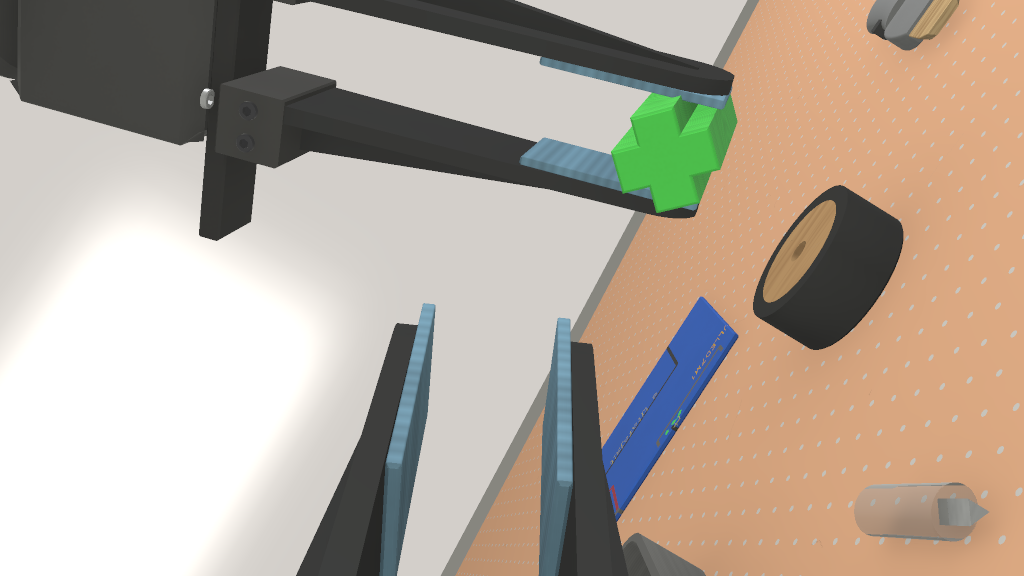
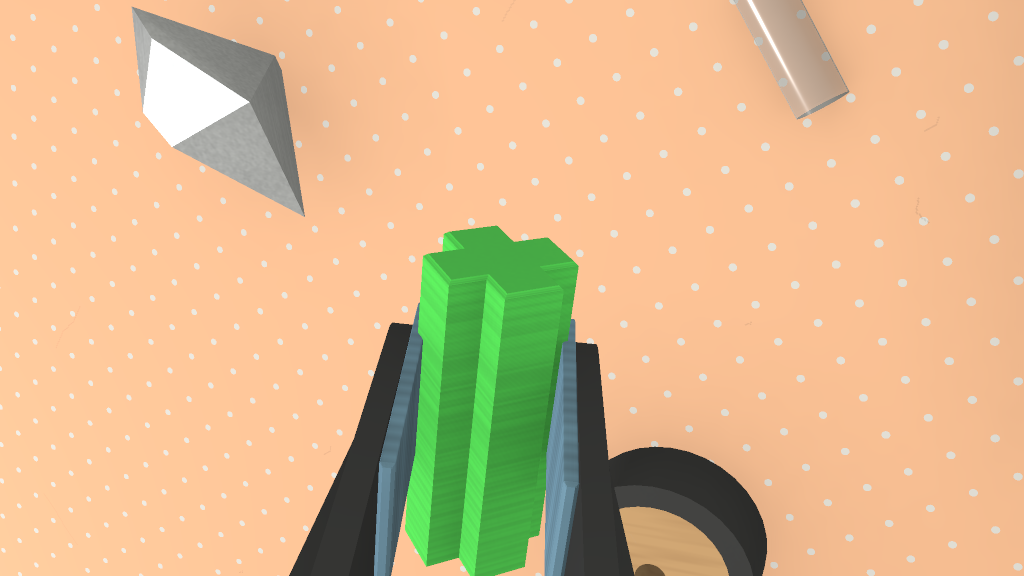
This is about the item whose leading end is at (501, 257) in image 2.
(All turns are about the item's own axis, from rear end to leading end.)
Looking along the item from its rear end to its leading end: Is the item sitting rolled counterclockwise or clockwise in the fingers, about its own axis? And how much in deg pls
29.2 deg clockwise
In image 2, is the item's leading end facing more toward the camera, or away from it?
Toward
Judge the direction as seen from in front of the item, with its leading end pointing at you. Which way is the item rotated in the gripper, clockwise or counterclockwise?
Counterclockwise
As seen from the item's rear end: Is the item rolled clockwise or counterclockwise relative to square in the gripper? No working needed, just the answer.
Clockwise
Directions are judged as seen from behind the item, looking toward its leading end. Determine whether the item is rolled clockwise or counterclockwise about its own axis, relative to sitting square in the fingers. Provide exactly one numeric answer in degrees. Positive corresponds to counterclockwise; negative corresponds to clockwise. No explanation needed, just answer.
-29.2
